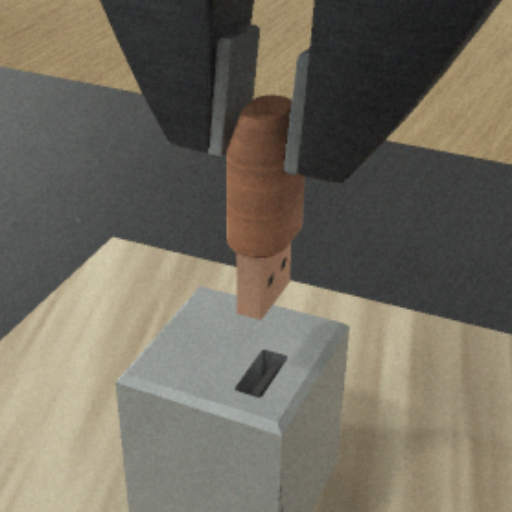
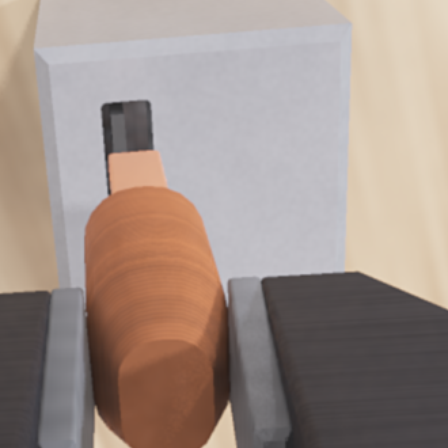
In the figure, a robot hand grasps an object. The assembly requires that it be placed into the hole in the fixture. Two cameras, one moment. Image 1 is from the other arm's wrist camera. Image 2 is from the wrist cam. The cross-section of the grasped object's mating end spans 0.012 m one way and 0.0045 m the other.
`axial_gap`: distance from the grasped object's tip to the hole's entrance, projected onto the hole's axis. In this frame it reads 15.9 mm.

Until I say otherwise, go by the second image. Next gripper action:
It's lined up and straight, so push it straight in.

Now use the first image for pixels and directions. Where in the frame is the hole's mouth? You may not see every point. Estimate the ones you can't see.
[261, 372]

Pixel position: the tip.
[263, 298]

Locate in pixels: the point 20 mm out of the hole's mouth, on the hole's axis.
[263, 277]

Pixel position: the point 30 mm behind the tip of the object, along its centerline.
[267, 128]

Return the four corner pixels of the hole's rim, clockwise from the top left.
[262, 348], [289, 356], [260, 398], [233, 390]

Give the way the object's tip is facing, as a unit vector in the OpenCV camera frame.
[0.06, 0.80, 0.60]

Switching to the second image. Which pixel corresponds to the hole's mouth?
[129, 161]

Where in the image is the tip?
[138, 215]

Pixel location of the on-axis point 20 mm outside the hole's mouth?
[140, 232]

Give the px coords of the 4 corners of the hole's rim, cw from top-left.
[100, 103], [151, 98], [158, 217], [109, 221]

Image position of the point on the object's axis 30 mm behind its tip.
[163, 376]

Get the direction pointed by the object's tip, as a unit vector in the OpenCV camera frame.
[-0.04, -0.47, 0.88]

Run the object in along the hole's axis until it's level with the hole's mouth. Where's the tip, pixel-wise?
[129, 161]

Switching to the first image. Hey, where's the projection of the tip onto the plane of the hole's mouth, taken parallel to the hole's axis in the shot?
[261, 372]
